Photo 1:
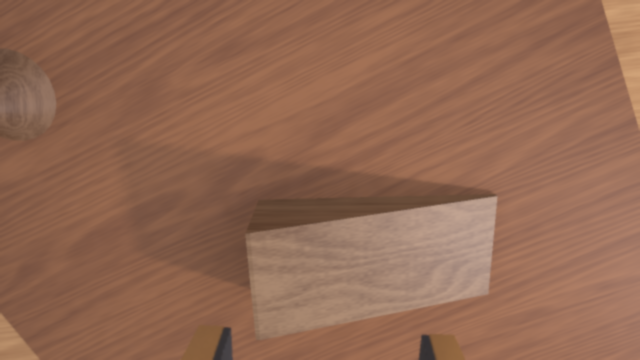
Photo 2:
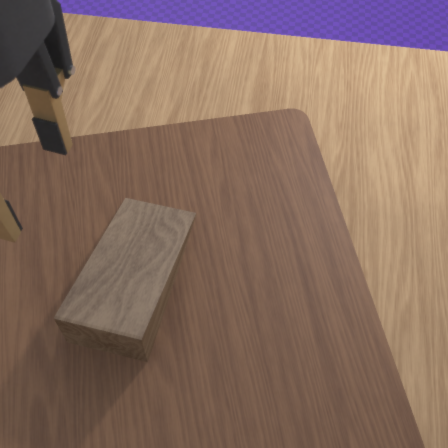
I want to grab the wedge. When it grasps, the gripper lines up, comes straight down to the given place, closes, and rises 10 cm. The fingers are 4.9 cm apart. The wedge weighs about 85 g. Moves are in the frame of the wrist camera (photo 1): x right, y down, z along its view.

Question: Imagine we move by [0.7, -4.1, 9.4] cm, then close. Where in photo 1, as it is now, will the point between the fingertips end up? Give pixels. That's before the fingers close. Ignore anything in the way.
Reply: [338, 188]

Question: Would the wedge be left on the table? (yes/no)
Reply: yes
